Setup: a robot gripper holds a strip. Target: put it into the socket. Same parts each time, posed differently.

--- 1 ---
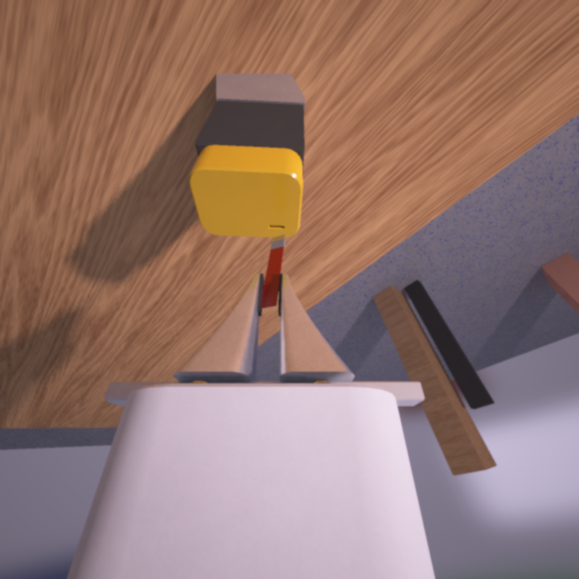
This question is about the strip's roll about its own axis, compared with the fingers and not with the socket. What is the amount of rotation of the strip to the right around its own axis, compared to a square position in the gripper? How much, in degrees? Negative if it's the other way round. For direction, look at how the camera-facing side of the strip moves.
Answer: -21
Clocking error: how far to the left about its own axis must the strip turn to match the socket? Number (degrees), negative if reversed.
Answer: -23
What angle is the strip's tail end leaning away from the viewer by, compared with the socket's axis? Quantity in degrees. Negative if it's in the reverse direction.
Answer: -5

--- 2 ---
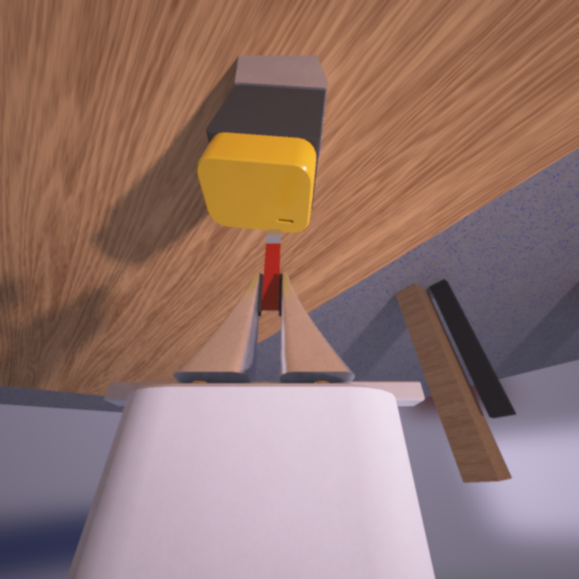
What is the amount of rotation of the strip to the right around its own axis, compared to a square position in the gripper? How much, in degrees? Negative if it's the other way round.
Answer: 0
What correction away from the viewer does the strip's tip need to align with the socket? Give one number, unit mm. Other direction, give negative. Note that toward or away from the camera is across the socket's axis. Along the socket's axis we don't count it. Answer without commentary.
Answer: -2.0
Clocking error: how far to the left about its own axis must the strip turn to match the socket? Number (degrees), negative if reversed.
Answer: -1
